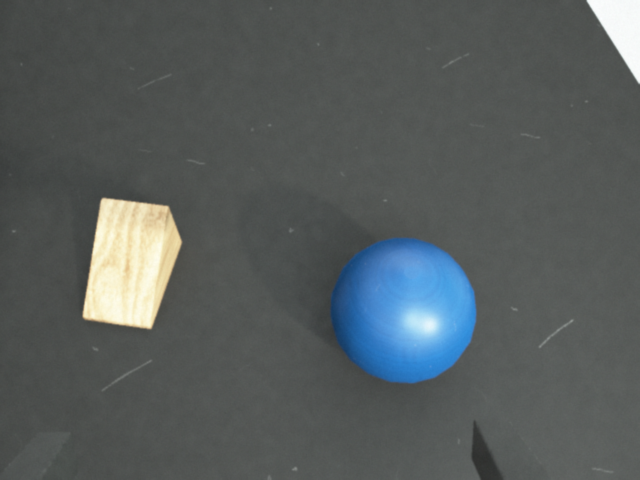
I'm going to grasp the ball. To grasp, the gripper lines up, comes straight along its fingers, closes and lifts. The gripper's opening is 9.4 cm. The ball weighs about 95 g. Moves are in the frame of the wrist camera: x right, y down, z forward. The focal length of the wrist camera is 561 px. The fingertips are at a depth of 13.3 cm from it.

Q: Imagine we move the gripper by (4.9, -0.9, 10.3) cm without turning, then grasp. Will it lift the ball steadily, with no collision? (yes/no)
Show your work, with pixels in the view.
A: Open fingertips: (298, 338) and (521, 331)
Their height above the table: 5.3 cm
Way in: clear.
The fingers overlap it by 0.4 cm from their tips.
They meet a corner or a slope.
That's too steep for friction to hold.
Answer: no
